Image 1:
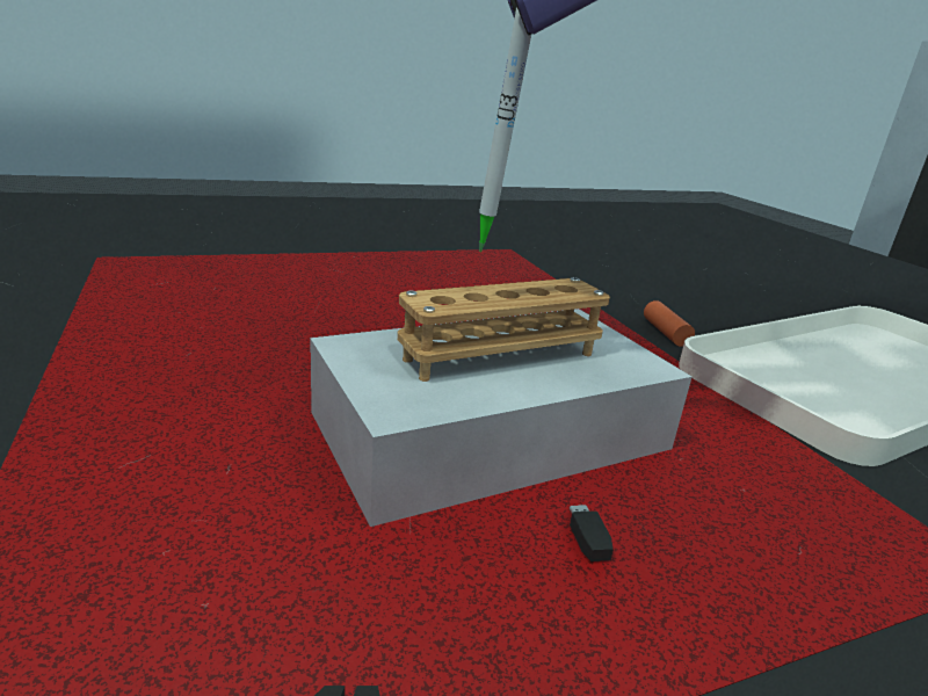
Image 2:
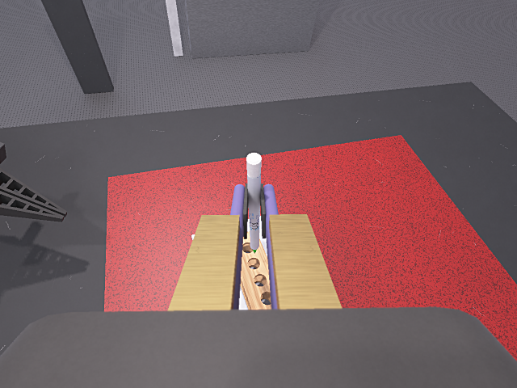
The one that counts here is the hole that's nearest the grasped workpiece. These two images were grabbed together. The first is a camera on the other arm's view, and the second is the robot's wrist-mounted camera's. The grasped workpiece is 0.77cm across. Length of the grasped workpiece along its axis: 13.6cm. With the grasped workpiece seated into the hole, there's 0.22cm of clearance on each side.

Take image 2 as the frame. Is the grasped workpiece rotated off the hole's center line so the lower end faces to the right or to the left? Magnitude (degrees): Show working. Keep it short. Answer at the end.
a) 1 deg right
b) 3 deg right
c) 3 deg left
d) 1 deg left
Lower end at [254, 253]
50 mm back along its center line: [254, 229]
If it were straight, that would be at [259, 225]
The difference has a component of 3.8 px to the left
At about 1.3 px/mm, that's 3.8 / 1.3 = 2.9 mm
Its rear end leans asin(2.9 / 50) = 3° that way, so its lower end points to the right
Final answer: b

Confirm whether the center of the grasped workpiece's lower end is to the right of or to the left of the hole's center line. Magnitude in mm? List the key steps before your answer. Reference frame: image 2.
Lower end at [254, 253], hole at [253, 263]
Gap along the axis ≈ 22.4 mm
Pushed straight in, it lands at [253, 263]
Its miss has a component of 0.8 px to the left
Scale that way ≈ 1.03 px/mm
Offset = 0.8 / 1.03 = 0.8 mm
Final answer: left, 0.8 mm

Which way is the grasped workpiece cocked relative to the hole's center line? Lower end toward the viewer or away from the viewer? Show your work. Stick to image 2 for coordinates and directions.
Lower end at [254, 253]
50 mm back along its center line: [254, 229]
If it were straight, that would be at [259, 225]
The difference has a component of 4.4 px toward the viewer
At about 1.14 px/mm, that's 4.4 / 1.14 = 3.9 mm
Its rear end leans asin(3.9 / 50) = 4° that way, so its lower end points away from the viewer
Final answer: away
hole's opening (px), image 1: [476, 297]
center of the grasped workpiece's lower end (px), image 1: [480, 251]
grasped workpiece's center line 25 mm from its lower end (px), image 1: [490, 198]
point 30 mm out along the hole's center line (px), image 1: [482, 235]
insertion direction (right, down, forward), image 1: [-0.09, 0.90, 0.42]
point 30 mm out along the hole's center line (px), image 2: [256, 249]
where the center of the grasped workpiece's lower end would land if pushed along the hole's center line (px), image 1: [475, 297]

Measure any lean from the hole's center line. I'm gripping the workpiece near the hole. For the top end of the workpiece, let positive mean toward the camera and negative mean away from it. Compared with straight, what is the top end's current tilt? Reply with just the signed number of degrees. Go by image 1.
3

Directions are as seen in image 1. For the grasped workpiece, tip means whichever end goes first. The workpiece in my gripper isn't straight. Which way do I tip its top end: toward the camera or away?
Away from the camera.
